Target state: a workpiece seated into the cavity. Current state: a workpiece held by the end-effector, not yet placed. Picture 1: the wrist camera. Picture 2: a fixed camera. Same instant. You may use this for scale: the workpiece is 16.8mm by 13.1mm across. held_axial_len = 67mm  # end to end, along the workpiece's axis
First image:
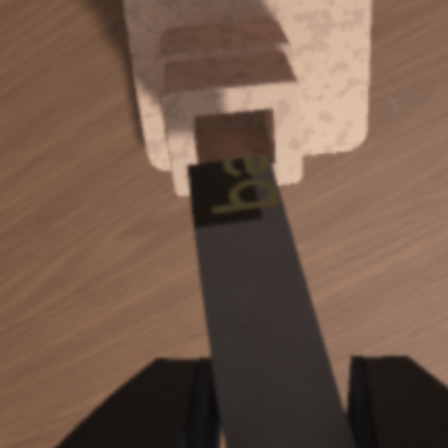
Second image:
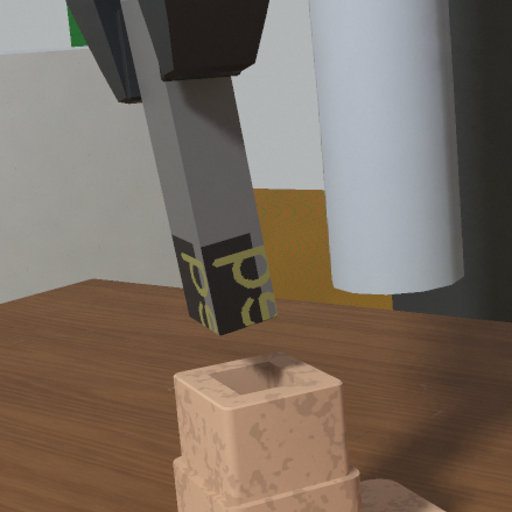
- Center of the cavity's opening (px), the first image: [234, 141]
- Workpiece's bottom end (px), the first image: [229, 183]
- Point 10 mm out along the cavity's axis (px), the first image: [238, 163]
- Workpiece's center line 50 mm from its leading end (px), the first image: [273, 394]
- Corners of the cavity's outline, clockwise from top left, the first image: [190, 116], [273, 107], [276, 164], [198, 173]
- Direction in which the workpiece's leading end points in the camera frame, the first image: [-0.22, -0.67, 0.71]
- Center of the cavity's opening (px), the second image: [255, 377]
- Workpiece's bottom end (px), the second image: [233, 317]
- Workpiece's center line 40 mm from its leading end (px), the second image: [193, 128]
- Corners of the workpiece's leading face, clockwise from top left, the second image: [189, 318], [245, 300], [278, 317], [219, 337]
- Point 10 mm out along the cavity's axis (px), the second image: [251, 331]
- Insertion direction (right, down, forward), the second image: [0.08, 0.98, 0.18]
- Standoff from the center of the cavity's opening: 13 mm
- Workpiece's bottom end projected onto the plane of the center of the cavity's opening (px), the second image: [238, 377]
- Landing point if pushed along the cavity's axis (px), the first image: [225, 152]
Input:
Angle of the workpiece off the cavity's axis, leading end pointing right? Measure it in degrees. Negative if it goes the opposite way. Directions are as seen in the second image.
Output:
+6
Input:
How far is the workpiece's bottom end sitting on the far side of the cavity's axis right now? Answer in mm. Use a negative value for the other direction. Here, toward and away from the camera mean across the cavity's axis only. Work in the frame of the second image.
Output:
+1
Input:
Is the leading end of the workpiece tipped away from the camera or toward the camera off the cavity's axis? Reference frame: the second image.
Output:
Away
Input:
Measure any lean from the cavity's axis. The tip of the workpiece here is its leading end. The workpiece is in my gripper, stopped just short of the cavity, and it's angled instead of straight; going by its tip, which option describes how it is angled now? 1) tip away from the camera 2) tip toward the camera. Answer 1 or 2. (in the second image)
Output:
1
